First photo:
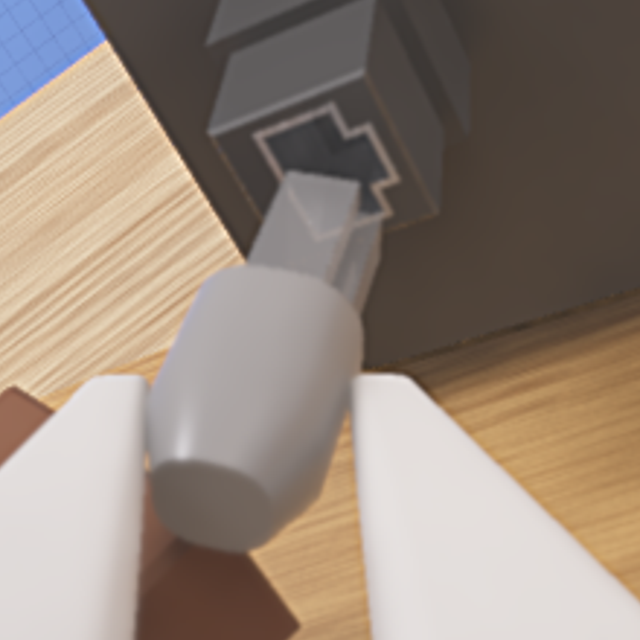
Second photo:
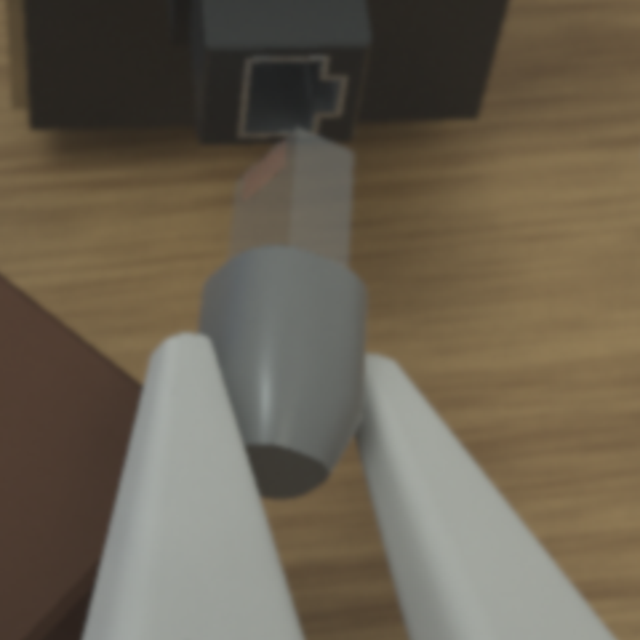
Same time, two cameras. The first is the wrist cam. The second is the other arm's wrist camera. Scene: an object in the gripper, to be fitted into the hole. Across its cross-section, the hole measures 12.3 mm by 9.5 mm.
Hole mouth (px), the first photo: (324, 175)
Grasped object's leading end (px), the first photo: (322, 226)
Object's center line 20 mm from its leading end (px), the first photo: (263, 373)
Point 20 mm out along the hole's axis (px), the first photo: (302, 302)
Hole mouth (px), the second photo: (282, 97)
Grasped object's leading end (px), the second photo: (293, 165)
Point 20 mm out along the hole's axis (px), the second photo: (301, 260)
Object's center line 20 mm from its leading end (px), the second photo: (280, 333)
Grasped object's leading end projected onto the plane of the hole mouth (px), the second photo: (286, 100)
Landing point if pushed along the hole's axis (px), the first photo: (330, 177)
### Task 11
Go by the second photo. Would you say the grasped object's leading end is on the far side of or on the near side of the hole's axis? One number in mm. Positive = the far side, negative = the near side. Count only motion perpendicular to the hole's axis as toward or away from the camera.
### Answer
0.6
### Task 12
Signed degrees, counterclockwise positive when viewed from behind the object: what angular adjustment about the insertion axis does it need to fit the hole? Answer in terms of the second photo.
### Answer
+28
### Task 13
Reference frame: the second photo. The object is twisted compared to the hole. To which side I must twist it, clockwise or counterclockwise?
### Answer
Counterclockwise
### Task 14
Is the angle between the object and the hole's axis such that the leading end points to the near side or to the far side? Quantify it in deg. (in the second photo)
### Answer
2° to the far side
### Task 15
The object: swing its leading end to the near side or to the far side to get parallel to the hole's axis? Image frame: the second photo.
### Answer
Near side
